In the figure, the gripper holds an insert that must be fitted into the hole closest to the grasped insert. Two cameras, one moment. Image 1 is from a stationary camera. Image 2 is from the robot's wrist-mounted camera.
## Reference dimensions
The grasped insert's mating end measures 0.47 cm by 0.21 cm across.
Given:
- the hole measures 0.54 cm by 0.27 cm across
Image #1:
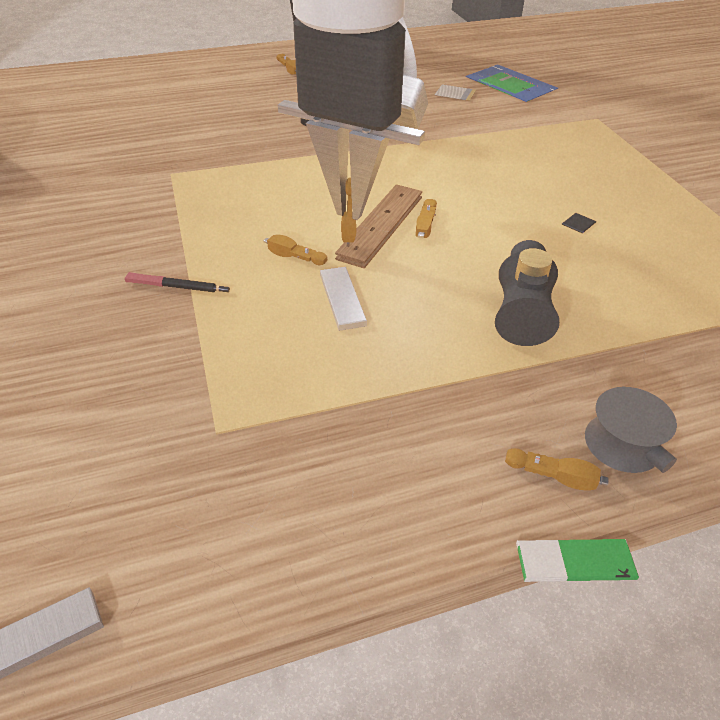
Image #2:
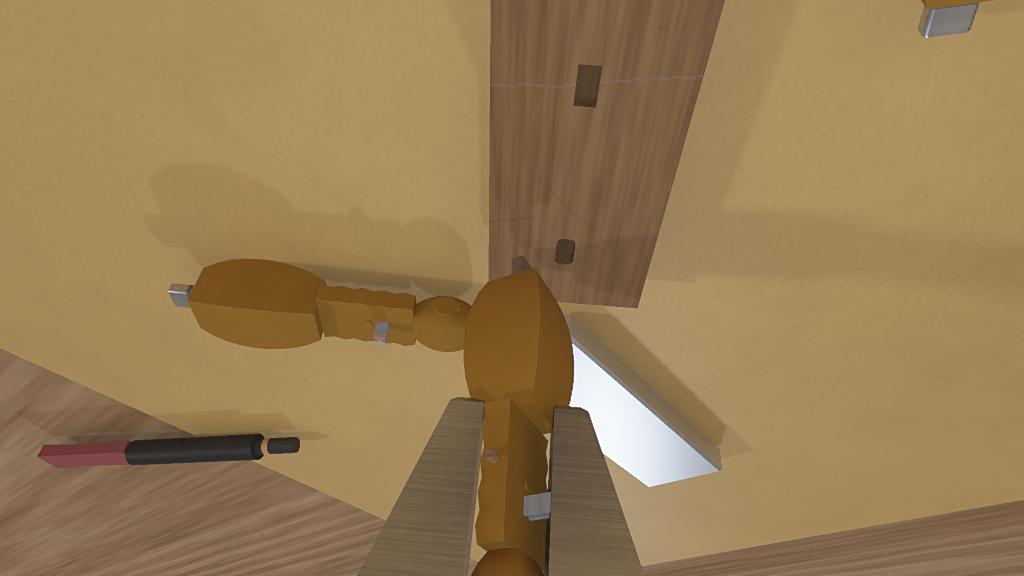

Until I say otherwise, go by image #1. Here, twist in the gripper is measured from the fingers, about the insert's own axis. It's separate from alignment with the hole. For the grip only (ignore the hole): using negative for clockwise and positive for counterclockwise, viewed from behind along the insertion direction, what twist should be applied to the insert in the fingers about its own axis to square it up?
-27.8°
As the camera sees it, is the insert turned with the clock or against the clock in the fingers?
against
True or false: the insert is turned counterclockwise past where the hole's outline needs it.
True
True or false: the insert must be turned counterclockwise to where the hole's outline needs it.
False
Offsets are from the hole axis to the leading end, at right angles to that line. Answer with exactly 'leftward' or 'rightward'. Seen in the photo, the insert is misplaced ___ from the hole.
leftward
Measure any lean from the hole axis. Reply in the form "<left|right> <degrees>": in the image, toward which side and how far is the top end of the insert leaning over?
right 2.3
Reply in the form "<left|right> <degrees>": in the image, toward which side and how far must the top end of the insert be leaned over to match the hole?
left 2.3
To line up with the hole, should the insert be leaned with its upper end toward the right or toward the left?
Its upper end should be leaned toward the left.
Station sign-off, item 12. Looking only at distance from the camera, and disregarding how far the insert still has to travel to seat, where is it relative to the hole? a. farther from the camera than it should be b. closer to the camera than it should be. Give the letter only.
a
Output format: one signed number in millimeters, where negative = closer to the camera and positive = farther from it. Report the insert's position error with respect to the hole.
1.1
